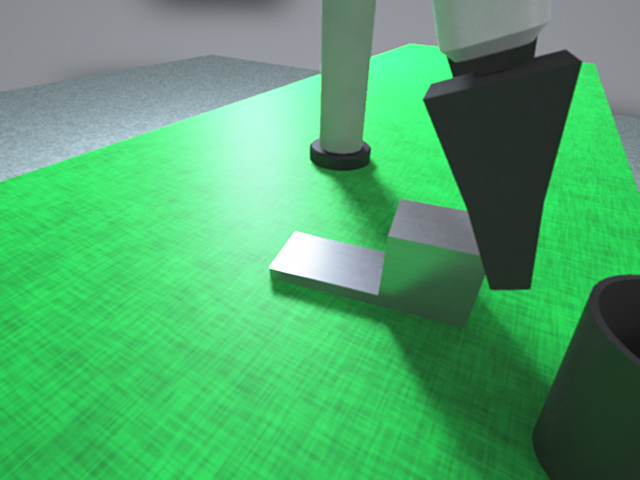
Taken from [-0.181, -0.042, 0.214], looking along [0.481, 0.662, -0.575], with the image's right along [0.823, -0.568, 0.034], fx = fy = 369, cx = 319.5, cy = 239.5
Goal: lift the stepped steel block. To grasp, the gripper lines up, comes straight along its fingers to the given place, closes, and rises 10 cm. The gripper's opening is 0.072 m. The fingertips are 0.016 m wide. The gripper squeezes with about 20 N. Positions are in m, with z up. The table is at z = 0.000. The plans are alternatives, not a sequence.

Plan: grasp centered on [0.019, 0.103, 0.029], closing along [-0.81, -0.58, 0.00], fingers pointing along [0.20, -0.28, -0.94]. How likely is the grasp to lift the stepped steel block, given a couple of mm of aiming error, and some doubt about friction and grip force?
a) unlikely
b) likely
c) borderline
c

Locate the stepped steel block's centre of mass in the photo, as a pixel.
[411, 261]

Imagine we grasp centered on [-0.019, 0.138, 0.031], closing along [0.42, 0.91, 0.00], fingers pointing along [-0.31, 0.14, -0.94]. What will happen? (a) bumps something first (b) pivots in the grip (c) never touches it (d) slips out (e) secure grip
d
